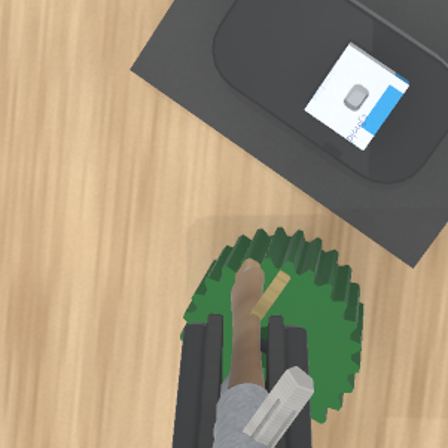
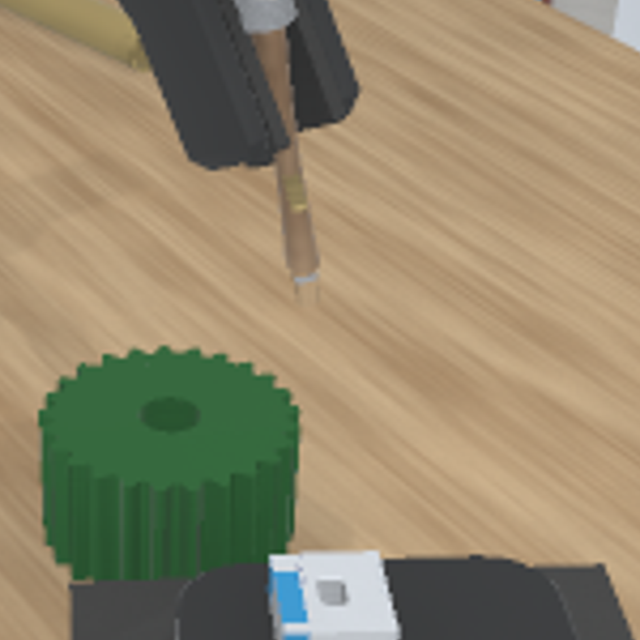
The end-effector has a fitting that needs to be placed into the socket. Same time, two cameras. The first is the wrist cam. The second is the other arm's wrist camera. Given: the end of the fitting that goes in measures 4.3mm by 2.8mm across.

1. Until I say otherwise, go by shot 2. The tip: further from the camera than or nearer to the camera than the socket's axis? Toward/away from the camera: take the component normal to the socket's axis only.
Further

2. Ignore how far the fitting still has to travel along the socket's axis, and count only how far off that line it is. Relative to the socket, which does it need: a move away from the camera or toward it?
toward

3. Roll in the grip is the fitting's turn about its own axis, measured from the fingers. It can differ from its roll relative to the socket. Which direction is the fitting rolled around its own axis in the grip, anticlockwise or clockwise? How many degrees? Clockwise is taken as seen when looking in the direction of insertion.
Clockwise, 31°

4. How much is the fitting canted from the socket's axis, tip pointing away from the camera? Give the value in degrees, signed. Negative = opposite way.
1

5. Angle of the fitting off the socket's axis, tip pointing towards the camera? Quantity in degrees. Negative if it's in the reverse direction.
-1

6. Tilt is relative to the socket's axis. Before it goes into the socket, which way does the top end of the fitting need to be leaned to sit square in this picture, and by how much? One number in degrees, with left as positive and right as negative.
-11°

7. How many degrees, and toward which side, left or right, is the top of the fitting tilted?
11 degrees, left
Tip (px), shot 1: [247, 270]
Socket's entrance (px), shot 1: [356, 97]
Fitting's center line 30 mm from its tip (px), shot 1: [244, 386]
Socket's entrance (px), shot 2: [332, 591]
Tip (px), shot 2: [308, 297]
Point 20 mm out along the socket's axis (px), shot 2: [345, 446]
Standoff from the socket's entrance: 2.1 cm
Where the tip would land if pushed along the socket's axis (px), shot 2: [297, 444]
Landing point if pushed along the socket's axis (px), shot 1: [267, 229]

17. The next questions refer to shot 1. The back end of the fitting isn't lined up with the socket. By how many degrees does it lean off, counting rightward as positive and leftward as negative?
+9°

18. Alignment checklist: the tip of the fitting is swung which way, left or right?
left
